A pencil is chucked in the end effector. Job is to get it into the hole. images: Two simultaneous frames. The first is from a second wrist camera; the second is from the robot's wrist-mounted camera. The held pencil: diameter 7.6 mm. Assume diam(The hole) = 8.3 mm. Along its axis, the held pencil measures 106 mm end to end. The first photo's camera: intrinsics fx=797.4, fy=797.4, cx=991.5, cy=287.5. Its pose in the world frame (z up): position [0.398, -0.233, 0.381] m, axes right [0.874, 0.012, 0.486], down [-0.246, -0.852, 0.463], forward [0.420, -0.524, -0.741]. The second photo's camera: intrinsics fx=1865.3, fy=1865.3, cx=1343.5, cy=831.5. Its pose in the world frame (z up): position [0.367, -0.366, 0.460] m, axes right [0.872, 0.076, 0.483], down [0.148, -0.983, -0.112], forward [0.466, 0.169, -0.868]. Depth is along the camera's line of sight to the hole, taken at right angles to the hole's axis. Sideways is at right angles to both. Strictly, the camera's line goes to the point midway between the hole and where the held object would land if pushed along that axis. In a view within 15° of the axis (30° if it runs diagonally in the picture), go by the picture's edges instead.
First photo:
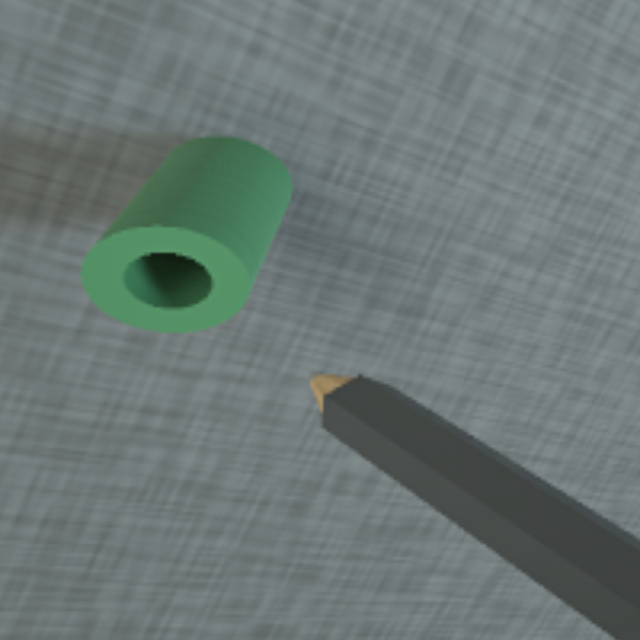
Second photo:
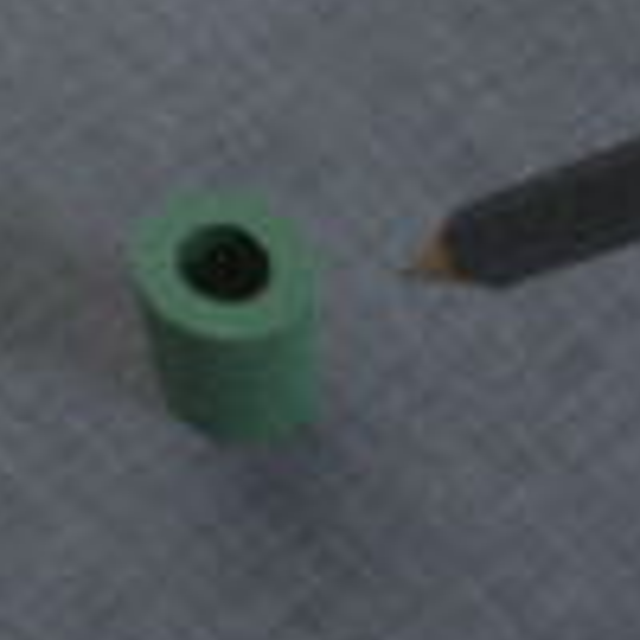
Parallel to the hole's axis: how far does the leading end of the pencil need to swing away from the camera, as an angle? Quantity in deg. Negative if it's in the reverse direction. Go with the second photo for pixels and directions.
-3
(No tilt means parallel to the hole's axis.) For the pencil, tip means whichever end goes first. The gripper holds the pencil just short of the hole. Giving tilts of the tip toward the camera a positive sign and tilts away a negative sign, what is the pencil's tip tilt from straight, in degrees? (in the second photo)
-3°
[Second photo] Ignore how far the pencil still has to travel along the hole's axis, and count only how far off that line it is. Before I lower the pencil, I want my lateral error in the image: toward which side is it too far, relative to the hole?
The right.
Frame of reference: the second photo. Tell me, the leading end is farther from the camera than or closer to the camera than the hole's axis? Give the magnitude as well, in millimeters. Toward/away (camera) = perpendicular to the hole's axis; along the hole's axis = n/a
Closer, 7.8 mm
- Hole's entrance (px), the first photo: [169, 281]
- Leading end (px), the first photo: [311, 375]
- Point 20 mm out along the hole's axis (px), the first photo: [119, 362]
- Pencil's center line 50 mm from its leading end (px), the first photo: [562, 542]
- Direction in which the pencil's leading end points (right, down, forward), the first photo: [-0.85, -0.26, 0.46]
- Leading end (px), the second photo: [402, 275]
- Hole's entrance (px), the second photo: [224, 263]
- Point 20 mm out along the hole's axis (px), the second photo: [215, 179]
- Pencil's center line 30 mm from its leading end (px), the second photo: [612, 200]
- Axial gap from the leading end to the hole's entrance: 23.0 mm
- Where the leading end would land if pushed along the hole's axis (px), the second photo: [392, 358]
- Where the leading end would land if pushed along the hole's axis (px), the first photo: [335, 287]
